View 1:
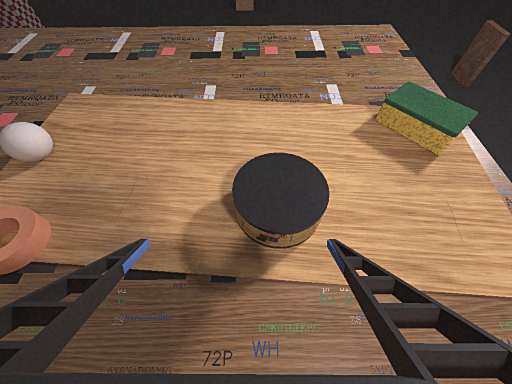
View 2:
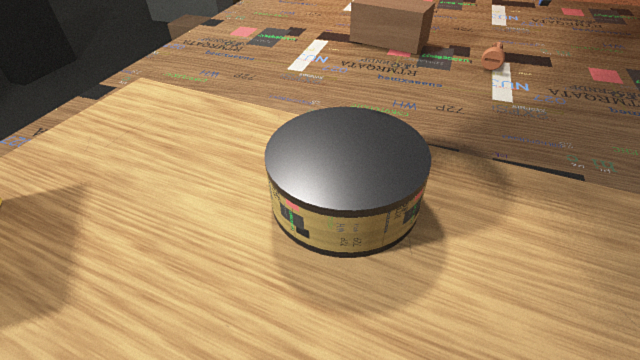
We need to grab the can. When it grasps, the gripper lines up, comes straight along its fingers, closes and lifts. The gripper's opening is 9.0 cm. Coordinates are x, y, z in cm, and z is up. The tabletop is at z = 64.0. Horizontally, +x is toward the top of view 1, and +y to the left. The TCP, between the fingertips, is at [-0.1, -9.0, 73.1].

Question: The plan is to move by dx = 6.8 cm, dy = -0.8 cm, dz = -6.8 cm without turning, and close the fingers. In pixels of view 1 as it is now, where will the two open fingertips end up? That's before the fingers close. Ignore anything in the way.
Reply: [205, 200] and [305, 200]

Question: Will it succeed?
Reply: No.
